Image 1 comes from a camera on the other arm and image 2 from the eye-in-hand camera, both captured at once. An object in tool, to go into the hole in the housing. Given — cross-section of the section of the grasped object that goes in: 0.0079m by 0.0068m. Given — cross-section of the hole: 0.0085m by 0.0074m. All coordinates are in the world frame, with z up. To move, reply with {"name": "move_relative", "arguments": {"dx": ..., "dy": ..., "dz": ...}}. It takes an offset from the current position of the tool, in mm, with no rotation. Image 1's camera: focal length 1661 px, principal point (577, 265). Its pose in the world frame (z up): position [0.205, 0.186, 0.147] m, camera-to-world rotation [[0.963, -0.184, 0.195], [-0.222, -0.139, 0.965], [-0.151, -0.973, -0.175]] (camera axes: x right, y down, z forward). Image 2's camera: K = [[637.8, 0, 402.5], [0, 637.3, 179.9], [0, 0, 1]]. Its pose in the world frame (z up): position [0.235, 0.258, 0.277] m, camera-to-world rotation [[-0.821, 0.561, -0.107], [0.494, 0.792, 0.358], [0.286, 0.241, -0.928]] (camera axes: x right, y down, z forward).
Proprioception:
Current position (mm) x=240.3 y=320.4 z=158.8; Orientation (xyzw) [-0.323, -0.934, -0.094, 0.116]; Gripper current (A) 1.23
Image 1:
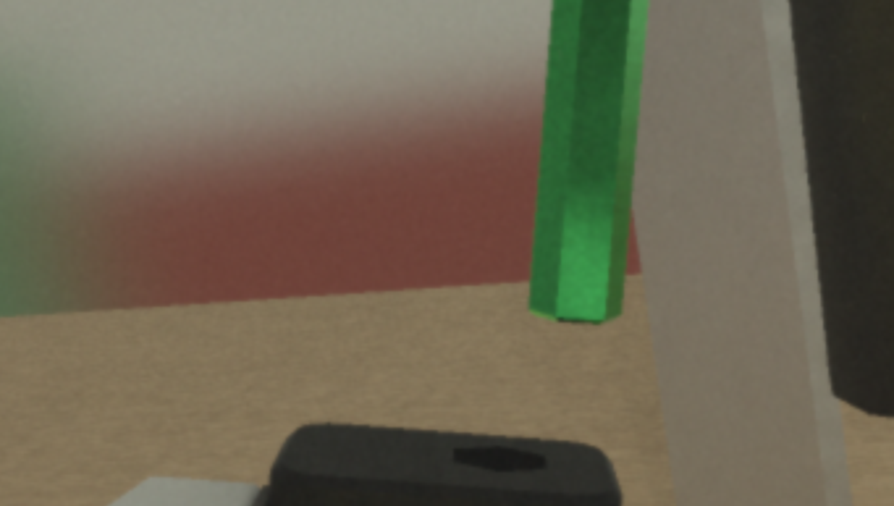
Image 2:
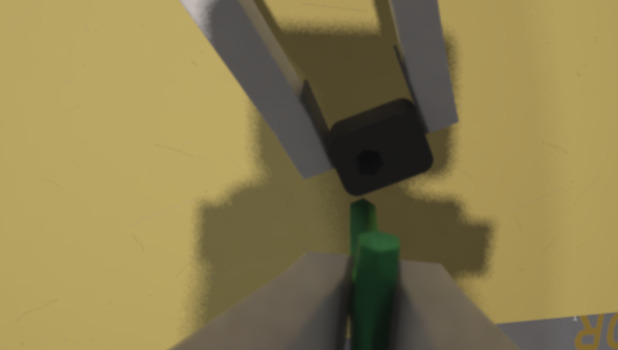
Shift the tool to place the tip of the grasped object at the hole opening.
{"name": "move_relative", "arguments": {"dx": -9.1, "dy": -7.2, "dz": -8.4}}
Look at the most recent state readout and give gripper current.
1.23 A
